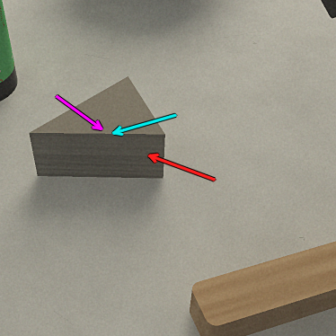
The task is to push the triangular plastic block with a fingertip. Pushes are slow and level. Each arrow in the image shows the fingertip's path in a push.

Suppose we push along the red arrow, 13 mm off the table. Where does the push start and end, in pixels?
From (214, 179) to (149, 155)

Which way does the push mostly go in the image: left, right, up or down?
left

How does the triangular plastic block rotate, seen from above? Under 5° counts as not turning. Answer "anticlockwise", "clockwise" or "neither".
neither
